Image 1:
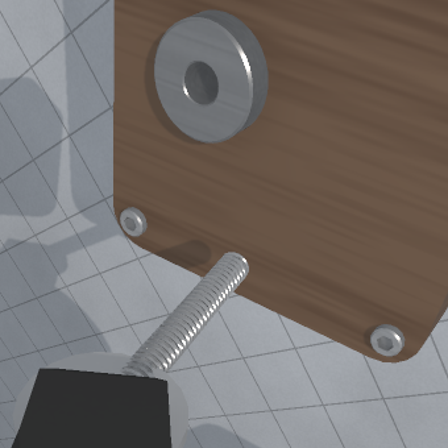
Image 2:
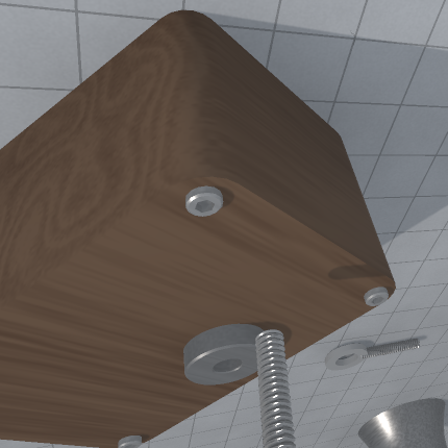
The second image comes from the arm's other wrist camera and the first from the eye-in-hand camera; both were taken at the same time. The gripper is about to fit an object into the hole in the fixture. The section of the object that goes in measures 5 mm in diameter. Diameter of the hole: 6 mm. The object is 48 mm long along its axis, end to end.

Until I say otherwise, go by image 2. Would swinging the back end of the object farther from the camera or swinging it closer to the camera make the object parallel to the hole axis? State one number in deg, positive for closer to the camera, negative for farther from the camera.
-5
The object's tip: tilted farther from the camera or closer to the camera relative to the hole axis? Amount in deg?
Farther, 5°
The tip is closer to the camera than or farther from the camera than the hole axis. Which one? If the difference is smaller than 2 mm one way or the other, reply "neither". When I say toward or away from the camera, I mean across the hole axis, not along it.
Closer
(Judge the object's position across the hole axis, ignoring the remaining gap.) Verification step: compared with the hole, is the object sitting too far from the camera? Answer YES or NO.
NO
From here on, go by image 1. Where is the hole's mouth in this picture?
(200, 84)
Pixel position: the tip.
(235, 265)
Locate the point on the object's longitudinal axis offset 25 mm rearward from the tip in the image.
(156, 356)
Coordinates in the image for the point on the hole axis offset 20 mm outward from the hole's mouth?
(115, 127)
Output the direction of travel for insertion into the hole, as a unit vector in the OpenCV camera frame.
[0.55, -0.57, 0.61]
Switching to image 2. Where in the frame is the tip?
(269, 336)
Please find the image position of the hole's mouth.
(227, 366)
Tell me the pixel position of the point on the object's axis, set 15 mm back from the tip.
(277, 425)
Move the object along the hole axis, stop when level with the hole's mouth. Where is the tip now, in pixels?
(262, 299)
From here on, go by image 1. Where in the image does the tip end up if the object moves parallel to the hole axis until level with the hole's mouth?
(258, 245)
